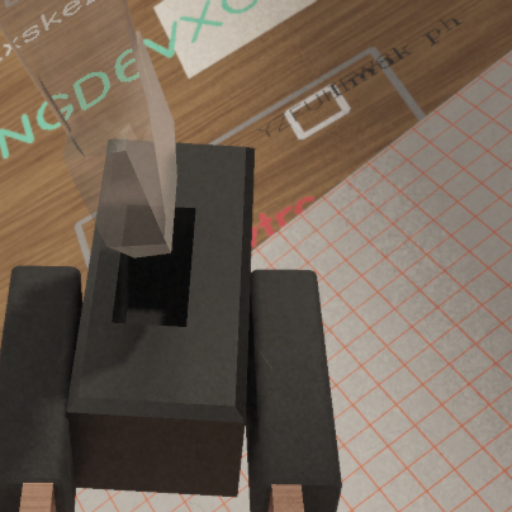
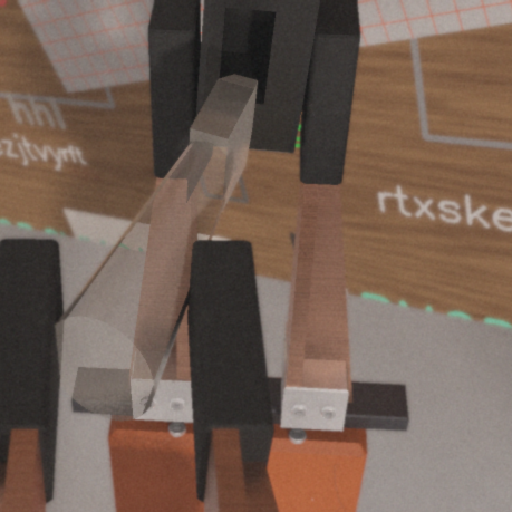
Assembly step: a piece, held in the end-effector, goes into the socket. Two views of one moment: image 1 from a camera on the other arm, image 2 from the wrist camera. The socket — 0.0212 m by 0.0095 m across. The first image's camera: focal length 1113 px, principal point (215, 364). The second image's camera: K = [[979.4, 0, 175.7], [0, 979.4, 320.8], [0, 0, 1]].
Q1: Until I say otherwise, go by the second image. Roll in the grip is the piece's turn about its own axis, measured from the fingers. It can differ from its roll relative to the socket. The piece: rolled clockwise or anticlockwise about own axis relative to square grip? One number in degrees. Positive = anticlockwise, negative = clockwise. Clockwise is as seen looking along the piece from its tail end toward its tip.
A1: 1
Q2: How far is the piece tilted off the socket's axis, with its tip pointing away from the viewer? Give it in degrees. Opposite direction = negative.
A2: -3
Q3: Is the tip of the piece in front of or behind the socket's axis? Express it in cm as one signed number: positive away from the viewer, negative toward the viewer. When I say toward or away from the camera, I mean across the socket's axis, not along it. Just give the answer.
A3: 0.2
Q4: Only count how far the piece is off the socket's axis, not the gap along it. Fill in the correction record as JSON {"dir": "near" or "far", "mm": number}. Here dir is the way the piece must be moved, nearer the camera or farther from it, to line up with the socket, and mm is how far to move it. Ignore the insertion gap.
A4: {"dir": "near", "mm": 2}
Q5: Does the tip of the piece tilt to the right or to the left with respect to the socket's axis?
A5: Right
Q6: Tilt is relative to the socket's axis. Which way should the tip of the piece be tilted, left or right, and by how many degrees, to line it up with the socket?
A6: Left, 16 degrees
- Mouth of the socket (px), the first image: (155, 262)
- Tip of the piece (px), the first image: (156, 216)
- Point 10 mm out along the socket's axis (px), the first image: (155, 208)
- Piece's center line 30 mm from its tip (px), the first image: (71, 21)
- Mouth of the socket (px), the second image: (245, 57)
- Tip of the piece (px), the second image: (243, 103)
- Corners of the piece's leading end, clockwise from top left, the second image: (234, 74), (257, 80), (251, 131), (229, 124)
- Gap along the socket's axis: 1.1 cm
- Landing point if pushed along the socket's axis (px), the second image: (245, 68)
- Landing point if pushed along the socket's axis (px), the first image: (156, 277)
